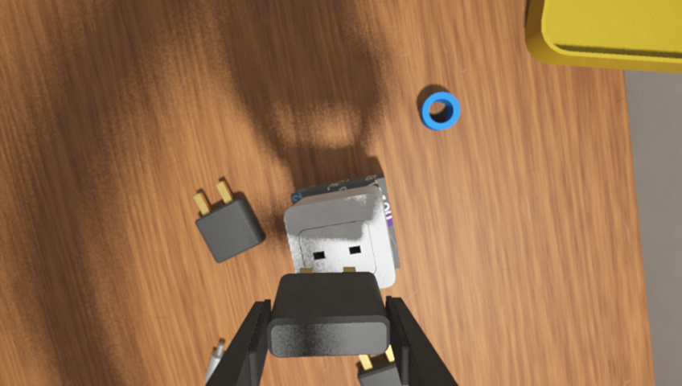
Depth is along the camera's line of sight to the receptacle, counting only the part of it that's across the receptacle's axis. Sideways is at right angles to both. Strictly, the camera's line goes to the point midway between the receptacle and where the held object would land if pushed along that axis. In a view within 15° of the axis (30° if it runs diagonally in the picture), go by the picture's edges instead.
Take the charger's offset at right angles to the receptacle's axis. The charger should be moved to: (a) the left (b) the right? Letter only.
b
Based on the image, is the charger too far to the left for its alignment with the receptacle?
Yes
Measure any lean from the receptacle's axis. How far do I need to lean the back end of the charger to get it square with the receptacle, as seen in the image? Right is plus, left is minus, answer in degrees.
-10°
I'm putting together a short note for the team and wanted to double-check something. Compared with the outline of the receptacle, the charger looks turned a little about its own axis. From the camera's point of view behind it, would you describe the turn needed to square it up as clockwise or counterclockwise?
Counterclockwise
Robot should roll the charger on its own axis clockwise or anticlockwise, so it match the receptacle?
anticlockwise
